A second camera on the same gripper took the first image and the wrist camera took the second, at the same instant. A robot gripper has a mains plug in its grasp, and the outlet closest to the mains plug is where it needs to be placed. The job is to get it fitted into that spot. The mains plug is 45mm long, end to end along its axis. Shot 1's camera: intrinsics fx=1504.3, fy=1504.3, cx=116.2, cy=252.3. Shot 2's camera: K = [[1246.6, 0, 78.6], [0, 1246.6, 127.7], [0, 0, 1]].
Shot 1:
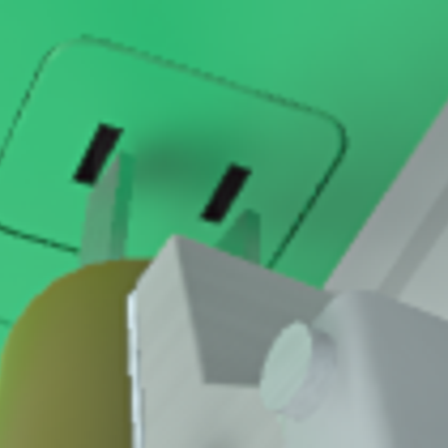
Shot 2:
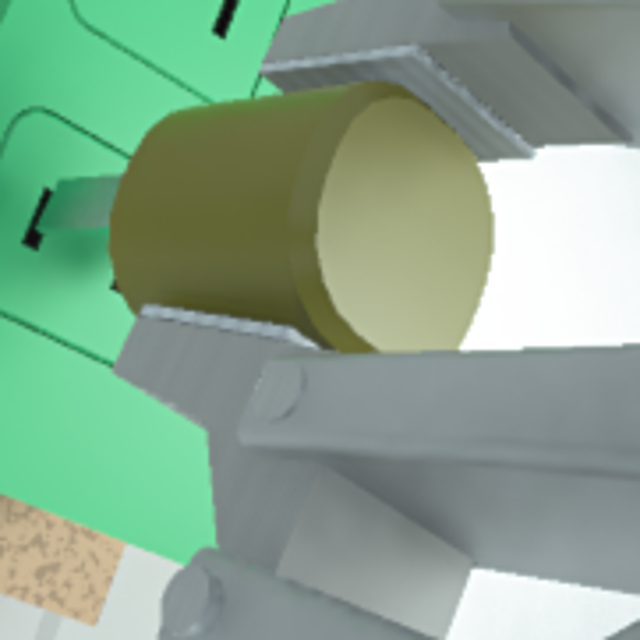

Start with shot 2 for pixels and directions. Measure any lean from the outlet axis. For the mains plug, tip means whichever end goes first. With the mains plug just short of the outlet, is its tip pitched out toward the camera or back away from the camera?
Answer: Out toward the camera
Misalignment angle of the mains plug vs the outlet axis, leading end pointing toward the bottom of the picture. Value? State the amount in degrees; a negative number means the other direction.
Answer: 3.0
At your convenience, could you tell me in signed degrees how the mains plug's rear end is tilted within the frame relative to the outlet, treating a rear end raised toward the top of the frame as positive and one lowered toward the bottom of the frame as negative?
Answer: +3.0°
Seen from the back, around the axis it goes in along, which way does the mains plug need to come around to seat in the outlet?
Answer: Counterclockwise
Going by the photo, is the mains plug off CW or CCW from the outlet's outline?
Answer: It's off 5.8° CW.
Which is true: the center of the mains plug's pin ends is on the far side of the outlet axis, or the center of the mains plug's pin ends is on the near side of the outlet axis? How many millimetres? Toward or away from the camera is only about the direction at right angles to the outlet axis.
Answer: 1.0 mm to the near side
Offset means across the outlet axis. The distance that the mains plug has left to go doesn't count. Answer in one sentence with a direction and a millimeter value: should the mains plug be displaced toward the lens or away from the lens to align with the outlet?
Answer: It should be displaced 1.0 mm away from the lens.
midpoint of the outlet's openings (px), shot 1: (161, 175)
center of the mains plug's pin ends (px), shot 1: (174, 202)
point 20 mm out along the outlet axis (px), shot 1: (173, 329)
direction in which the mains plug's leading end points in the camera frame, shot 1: [0.08, -0.70, 0.71]
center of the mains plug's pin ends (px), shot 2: (91, 236)
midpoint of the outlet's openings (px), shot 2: (85, 242)
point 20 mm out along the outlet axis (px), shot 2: (184, 250)
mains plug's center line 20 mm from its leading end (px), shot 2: (210, 234)
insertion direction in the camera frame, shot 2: [-0.49, 0.04, 0.87]
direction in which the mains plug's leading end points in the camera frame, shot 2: [-0.59, 0.08, 0.81]
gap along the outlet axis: 2.9 mm
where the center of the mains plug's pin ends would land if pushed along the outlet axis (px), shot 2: (78, 235)
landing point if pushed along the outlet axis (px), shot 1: (172, 181)
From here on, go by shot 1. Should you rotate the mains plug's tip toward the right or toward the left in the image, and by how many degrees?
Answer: Toward the left, 6.4°
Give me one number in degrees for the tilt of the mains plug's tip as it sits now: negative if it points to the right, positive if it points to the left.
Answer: -6.4°
